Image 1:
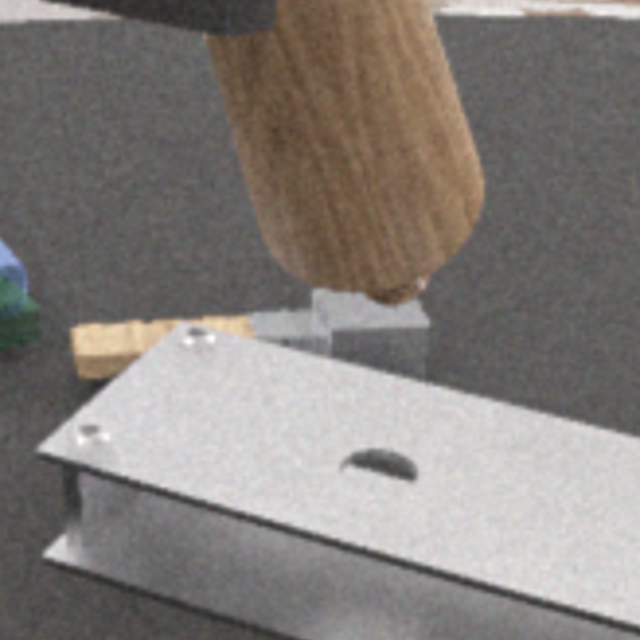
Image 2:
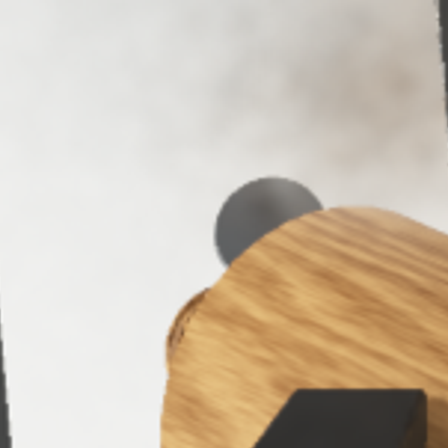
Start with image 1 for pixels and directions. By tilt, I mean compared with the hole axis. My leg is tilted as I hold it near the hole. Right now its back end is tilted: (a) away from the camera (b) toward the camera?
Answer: b
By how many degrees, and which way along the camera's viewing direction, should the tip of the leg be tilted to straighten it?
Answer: 32° toward the camera
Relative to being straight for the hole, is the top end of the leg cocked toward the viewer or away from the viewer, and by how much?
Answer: Toward the viewer, 32°
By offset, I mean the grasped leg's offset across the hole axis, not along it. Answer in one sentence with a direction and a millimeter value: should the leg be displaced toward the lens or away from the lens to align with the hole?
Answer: It should be displaced 3 mm toward the lens.
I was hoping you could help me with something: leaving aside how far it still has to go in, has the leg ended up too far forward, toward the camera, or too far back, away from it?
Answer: back
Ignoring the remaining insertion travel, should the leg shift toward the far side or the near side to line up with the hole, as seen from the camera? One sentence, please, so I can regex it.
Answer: It should shift toward the near side.
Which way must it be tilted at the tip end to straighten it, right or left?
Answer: left
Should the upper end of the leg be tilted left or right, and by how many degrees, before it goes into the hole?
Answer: Right, 12 degrees
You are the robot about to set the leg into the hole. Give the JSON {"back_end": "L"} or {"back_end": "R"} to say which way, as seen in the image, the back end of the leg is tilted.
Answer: {"back_end": "L"}
